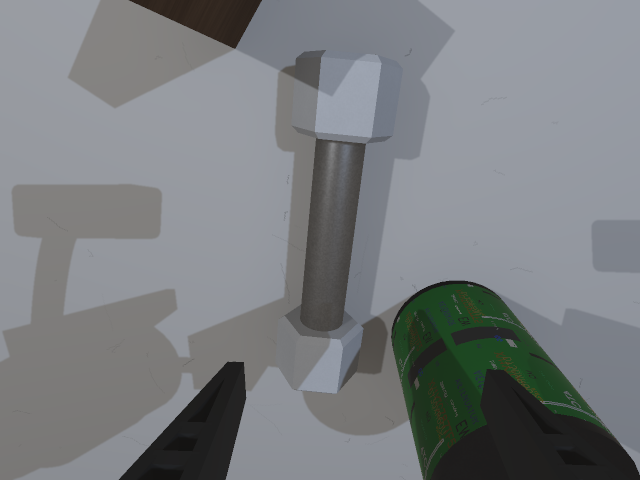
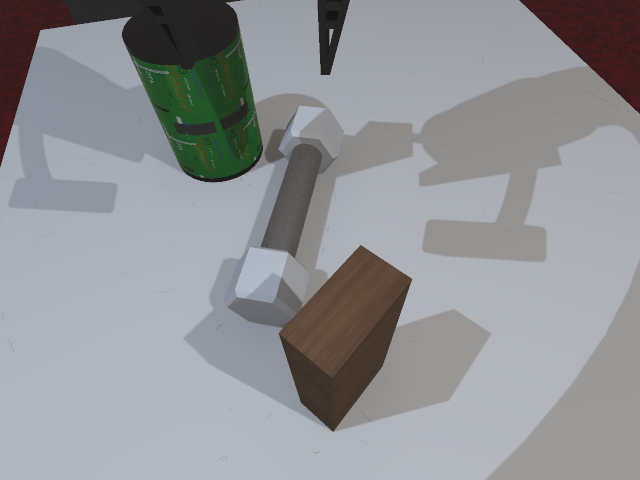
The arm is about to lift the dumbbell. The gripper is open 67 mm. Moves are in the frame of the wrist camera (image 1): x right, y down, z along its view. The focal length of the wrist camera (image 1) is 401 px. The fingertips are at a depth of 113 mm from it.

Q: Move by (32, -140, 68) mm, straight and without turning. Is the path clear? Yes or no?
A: No

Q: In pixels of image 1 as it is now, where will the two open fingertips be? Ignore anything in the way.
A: (343, 20) and (492, 21)

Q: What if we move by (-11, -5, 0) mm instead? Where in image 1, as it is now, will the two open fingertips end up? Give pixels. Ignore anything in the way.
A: (205, 361) and (442, 368)

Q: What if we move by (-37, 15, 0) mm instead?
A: (115, 432) and (351, 440)
